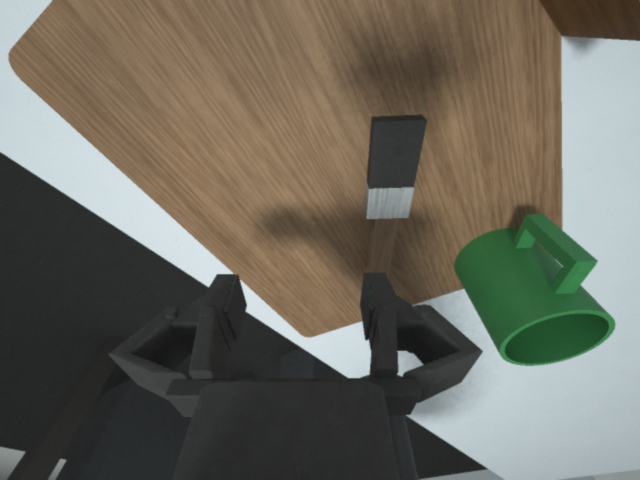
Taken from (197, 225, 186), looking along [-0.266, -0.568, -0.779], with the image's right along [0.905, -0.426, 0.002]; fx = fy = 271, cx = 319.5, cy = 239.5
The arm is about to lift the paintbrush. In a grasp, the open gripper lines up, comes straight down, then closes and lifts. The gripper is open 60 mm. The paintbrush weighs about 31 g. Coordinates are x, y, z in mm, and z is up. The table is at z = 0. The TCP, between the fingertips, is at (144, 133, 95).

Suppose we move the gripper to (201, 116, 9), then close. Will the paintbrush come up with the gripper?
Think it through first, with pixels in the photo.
Open fingertips: (347, 191) and (429, 190)
Their height above the table: 9 mm
Way in: clear.
The fingers overlap it by 4 mm from their tips.
Width at the pads: 32 mm
Once gripped, the pads press on it head-on.
Weight: about 31 g
Center of mass: (386, 210), 19 mm horizontally from the middle of where it's gripped
The pads can hold that.
Answer: Yes.
